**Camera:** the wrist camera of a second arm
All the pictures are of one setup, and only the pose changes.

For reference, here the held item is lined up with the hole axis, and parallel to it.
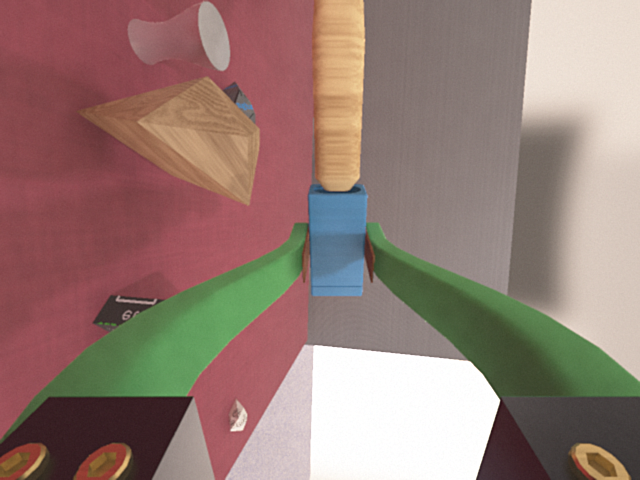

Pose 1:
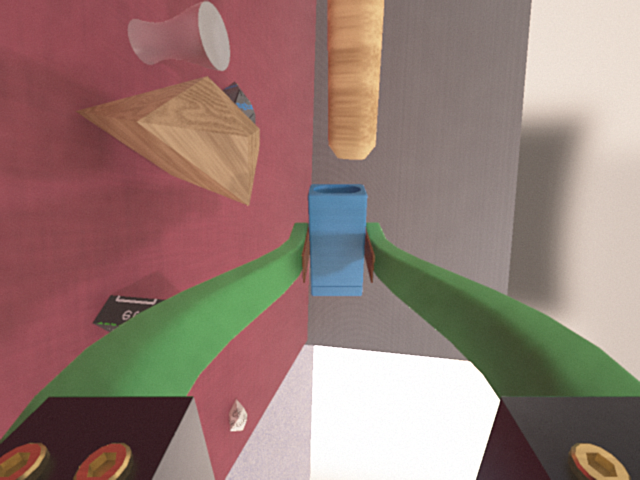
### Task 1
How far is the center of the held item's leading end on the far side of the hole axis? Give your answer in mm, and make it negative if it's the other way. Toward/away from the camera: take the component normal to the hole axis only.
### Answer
-3.5
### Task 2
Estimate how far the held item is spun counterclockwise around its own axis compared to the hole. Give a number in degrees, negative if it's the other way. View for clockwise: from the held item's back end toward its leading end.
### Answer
-24
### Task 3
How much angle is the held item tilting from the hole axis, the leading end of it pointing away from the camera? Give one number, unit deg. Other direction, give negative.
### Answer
0
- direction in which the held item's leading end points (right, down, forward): [0.00, 0.90, 0.43]
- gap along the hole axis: 11.4 mm

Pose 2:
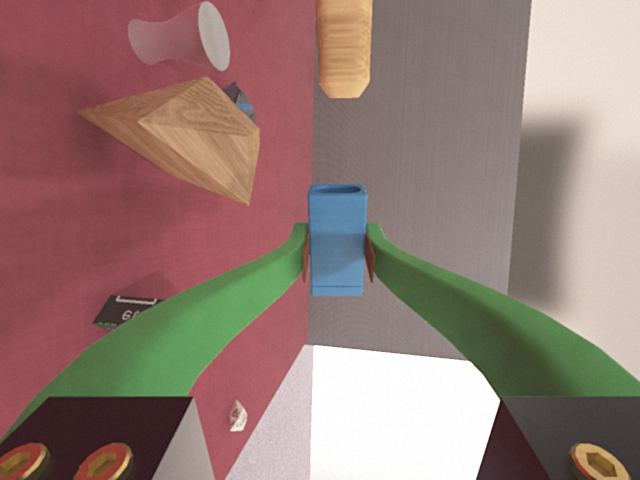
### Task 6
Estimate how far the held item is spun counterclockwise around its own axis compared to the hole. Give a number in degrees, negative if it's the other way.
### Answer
-5
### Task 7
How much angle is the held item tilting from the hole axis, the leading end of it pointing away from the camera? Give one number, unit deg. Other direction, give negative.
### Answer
3
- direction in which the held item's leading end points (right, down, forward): [0.02, 0.88, 0.47]
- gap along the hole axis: 29.0 mm

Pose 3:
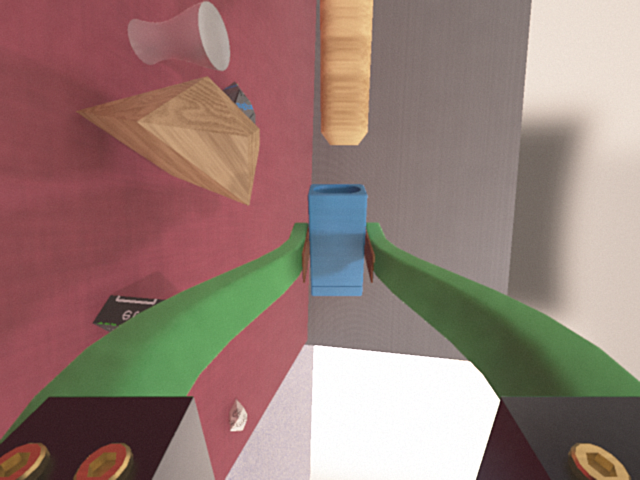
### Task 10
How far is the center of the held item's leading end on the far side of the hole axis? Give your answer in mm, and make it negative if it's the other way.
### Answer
0.7
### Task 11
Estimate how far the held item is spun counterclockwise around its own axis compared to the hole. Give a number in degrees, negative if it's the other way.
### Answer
0
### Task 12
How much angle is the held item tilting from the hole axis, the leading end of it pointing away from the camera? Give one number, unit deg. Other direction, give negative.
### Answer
-6
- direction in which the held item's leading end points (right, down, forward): [-0.01, 0.95, 0.32]
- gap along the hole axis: 14.9 mm

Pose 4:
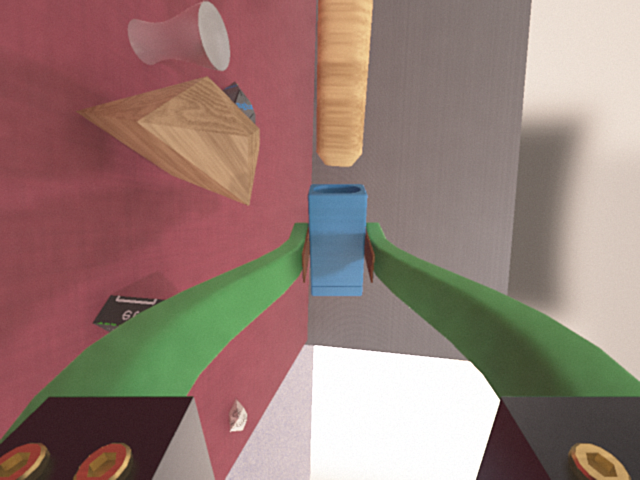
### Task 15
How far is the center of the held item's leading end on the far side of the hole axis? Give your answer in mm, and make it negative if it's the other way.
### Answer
0.1
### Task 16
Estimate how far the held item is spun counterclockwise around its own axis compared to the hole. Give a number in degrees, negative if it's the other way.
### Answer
-8
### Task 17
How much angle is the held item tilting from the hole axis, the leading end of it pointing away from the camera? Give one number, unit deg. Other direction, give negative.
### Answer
-1
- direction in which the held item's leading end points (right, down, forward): [-0.03, 0.91, 0.41]
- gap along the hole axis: 8.5 mm

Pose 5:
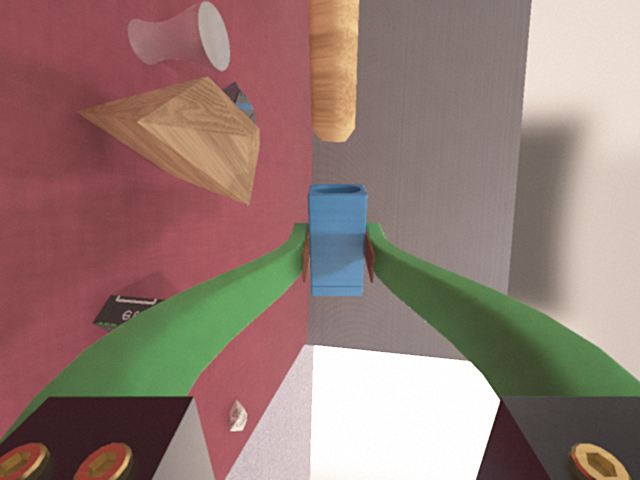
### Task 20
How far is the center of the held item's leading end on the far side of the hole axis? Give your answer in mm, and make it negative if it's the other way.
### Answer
3.0
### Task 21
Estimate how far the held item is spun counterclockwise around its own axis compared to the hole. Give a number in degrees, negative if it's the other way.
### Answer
-35
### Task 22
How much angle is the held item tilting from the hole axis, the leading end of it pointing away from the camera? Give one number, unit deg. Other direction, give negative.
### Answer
0
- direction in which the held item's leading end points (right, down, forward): [0.00, 0.90, 0.43]
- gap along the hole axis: 16.0 mm

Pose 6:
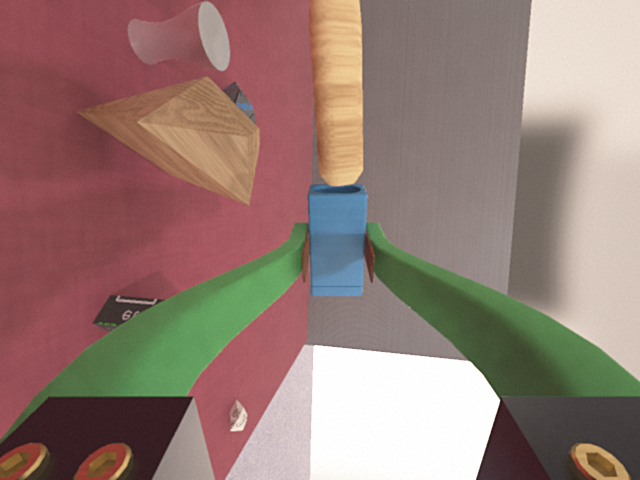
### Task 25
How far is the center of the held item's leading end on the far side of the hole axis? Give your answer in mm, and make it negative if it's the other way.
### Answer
-3.2
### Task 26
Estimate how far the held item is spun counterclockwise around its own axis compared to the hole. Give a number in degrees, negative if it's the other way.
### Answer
26
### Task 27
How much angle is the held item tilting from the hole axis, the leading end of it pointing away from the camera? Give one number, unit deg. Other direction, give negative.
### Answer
-3
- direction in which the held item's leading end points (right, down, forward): [0.05, 0.92, 0.39]
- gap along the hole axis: 2.8 mm

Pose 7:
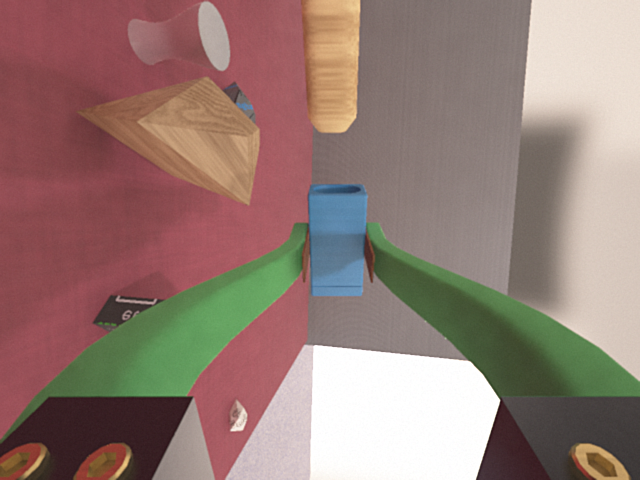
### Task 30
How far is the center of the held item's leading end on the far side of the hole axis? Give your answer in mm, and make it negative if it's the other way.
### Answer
-0.1
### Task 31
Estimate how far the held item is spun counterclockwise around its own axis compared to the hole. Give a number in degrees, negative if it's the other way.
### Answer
0
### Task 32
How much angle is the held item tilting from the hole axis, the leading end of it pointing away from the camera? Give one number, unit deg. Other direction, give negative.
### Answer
11
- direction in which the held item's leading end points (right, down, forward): [0.01, 0.81, 0.59]
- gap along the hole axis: 19.6 mm
